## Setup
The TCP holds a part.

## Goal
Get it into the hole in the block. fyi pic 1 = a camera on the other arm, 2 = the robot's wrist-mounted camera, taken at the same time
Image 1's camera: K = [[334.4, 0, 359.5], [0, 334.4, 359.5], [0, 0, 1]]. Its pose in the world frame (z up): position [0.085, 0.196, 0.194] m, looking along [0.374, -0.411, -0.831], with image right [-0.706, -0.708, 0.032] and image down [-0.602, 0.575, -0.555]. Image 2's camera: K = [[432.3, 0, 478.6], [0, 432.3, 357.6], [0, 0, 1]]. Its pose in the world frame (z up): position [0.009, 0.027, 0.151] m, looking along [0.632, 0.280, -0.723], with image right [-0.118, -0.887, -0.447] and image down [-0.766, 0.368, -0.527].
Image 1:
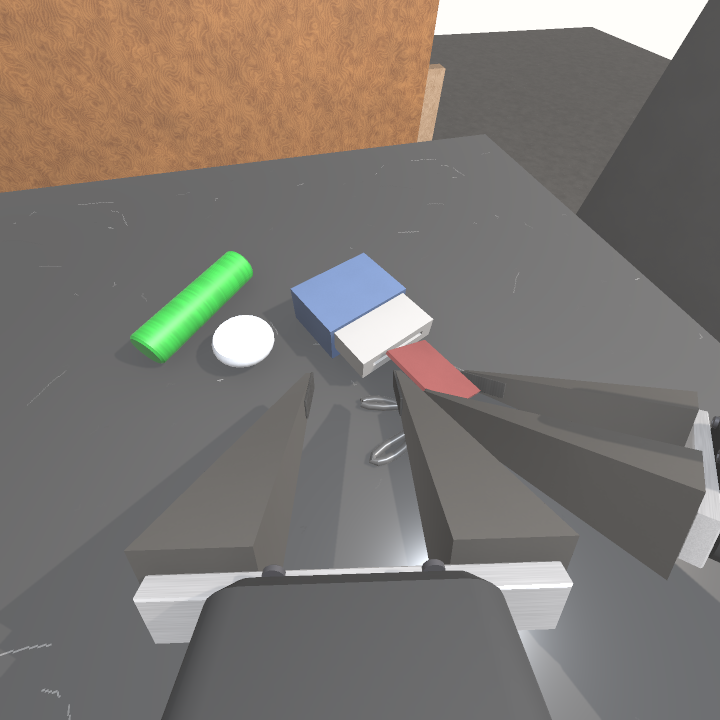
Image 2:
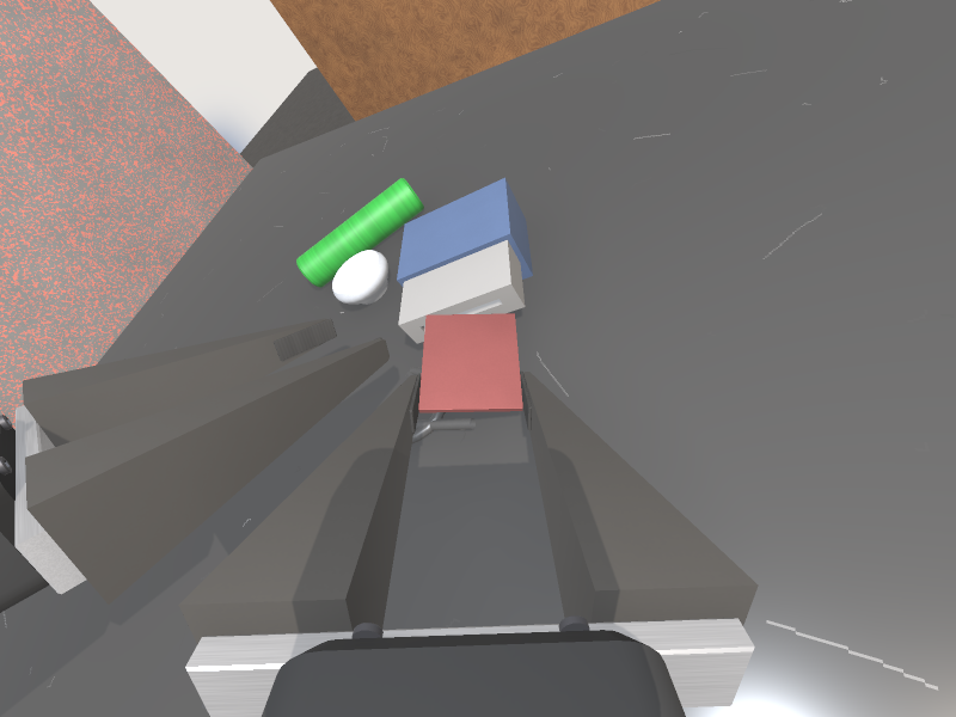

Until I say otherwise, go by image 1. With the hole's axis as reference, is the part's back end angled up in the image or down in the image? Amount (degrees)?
0°
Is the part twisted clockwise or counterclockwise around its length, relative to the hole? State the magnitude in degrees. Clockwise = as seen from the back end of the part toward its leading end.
Clockwise, 26°
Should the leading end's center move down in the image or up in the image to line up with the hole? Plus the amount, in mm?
Down, 4.2 mm
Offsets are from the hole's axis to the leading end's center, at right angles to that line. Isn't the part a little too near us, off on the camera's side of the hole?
No
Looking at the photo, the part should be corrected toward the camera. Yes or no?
Yes
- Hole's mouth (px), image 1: (398, 347)
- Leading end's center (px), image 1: (406, 346)
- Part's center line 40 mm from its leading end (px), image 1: (451, 389)
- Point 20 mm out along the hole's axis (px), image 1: (420, 368)
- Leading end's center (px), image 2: (470, 315)
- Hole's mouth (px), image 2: (460, 315)
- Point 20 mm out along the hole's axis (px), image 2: (459, 349)
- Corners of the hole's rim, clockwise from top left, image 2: (419, 327), (499, 298), (502, 304), (424, 331)
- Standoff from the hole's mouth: 1.7 mm
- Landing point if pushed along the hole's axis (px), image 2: (470, 313)
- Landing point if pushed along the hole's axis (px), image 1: (404, 344)
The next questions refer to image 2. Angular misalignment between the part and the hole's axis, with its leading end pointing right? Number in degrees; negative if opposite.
0
